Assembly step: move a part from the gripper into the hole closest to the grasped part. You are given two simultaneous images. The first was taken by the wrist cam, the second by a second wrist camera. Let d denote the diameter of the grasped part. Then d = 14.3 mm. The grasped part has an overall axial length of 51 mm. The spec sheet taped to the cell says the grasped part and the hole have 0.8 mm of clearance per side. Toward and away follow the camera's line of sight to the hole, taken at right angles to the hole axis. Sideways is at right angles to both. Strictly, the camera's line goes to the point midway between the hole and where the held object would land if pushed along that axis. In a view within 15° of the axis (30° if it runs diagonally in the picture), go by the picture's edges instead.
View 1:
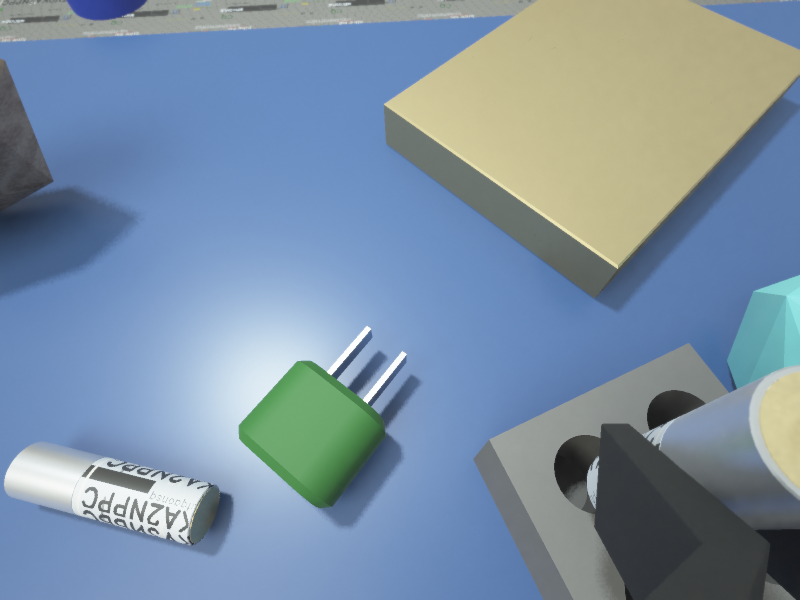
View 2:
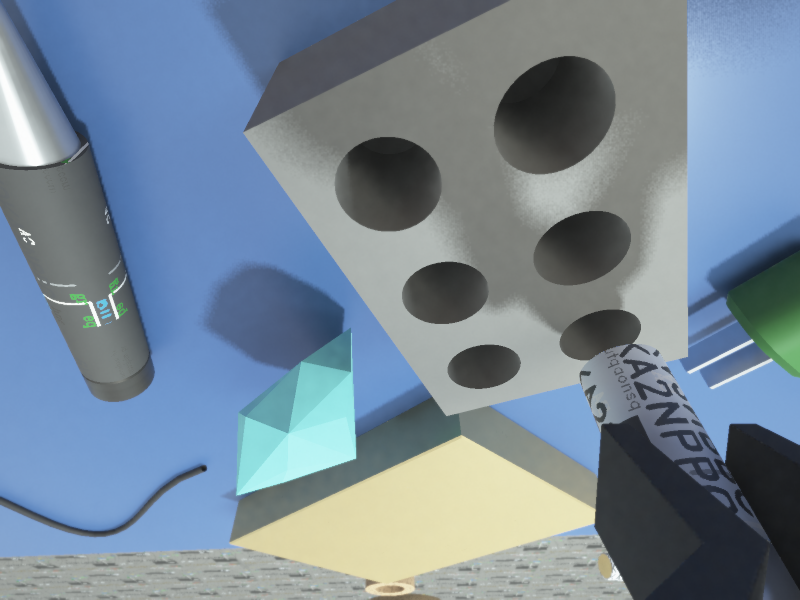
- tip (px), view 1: (625, 489)
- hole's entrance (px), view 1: (592, 473)
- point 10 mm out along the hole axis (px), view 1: (610, 466)
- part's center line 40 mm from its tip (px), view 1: (765, 456)
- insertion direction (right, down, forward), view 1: [0.02, 0.46, 0.89]
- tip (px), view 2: (618, 367)
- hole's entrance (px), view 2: (599, 336)
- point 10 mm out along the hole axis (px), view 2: (617, 377)
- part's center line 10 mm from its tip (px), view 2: (642, 417)
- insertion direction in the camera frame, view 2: [-0.02, -0.70, 0.71]
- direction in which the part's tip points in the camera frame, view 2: [-0.05, -0.70, 0.71]
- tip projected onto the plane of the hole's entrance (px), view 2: (598, 322)
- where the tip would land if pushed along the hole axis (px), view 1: (603, 494)
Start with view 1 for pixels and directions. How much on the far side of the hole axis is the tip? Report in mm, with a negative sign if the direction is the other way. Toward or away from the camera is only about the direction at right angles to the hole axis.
0.4
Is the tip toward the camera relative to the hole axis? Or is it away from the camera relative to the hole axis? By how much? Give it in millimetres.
away, 0.4 mm
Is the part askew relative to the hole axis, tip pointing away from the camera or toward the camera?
away
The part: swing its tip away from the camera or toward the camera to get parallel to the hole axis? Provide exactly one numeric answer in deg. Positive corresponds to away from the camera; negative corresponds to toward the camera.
-2
